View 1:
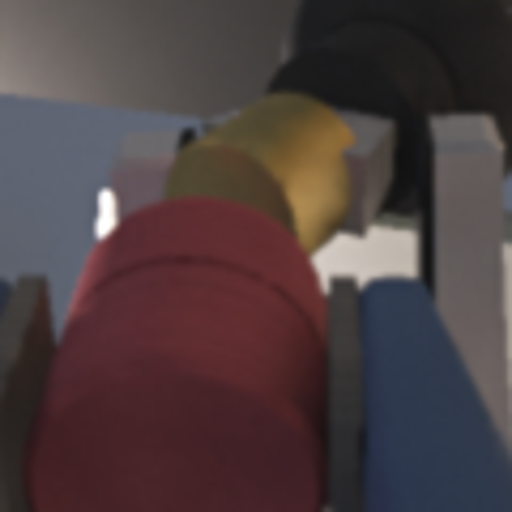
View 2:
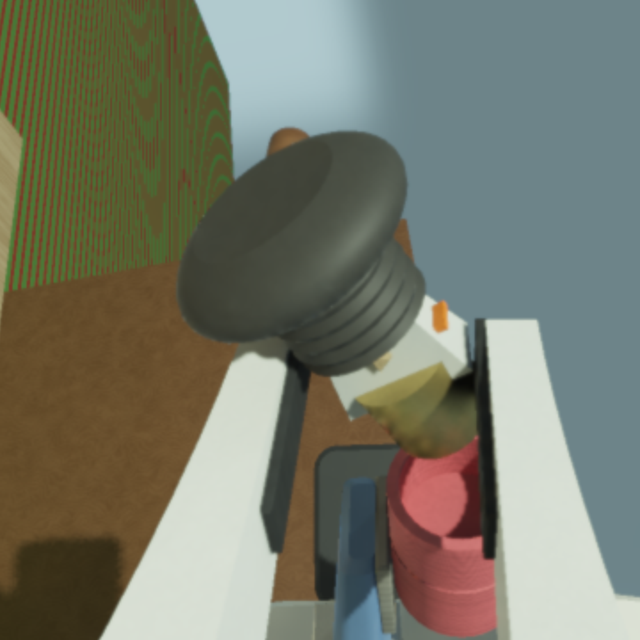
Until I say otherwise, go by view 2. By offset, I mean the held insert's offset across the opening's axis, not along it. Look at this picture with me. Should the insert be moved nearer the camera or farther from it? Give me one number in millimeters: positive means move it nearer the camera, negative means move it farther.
+2.5 mm

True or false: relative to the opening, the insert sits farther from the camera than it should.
True

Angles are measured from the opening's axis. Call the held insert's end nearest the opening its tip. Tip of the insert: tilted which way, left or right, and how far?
29° to the right

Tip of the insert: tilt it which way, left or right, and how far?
29° to the left

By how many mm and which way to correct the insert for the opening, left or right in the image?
1.8 mm right

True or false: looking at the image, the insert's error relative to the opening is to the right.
False

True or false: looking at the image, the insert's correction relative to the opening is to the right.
True
